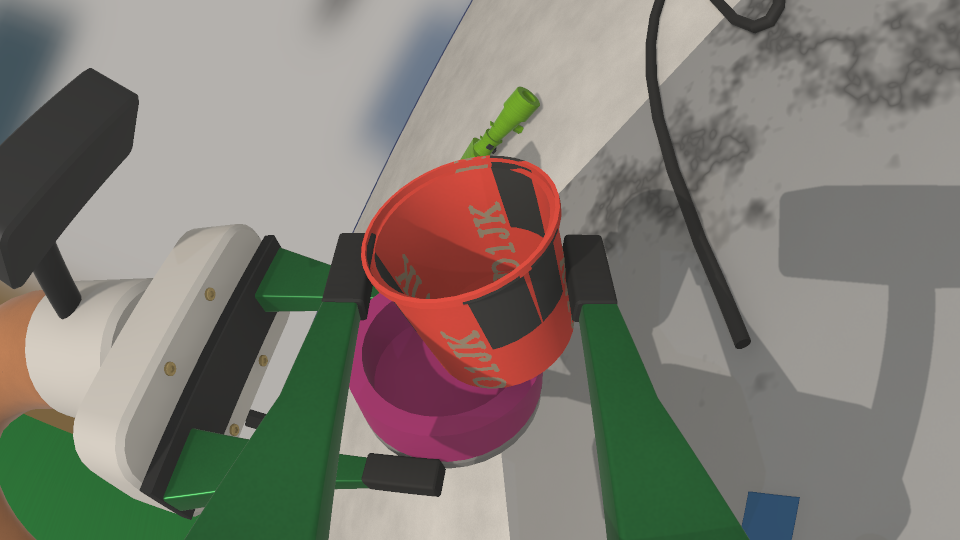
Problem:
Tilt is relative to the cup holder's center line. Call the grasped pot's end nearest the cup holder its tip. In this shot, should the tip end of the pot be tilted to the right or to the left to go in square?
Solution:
It should be tilted to the left.

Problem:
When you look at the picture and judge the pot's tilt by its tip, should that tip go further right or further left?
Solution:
The tip should go further left.

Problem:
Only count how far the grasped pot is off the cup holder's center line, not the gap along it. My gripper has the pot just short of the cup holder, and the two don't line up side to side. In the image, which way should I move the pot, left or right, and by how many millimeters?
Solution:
Left, 17.6 mm

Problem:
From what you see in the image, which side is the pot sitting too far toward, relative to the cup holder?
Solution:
The right
